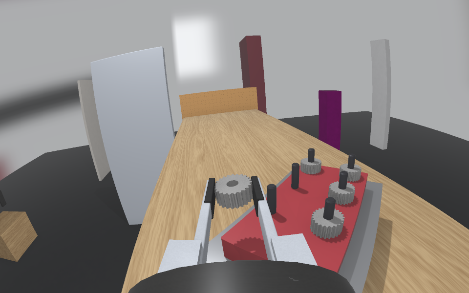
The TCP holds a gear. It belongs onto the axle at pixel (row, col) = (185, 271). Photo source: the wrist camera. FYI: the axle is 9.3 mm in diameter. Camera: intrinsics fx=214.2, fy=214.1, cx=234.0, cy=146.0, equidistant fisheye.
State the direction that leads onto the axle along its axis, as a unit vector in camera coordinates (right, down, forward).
[0.09, 0.95, 0.30]
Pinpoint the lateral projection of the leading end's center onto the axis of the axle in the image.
[271, 177]
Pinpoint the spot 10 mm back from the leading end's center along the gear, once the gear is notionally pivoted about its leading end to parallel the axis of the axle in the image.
[234, 186]
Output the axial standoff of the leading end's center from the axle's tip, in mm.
8.5
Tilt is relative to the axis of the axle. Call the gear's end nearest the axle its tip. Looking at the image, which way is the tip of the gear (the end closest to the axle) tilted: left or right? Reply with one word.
right
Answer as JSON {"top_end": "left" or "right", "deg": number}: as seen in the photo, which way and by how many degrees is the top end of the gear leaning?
{"top_end": "left", "deg": 3.9}
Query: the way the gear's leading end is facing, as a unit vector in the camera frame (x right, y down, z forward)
[0.16, 0.92, 0.36]
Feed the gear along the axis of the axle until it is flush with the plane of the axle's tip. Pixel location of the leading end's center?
[236, 206]
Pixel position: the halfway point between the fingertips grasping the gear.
[233, 184]
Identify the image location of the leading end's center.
[235, 197]
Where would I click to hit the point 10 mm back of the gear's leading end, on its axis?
[233, 187]
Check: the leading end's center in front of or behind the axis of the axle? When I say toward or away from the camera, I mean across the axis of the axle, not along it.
in front
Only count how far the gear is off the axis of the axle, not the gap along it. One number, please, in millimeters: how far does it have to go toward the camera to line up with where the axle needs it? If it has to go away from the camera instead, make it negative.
-32.0 mm
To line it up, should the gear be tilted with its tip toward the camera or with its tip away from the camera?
Tilt it 3.8° with its tip toward the camera.
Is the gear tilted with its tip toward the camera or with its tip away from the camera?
It's tilted 3.8° with its tip away from the camera.
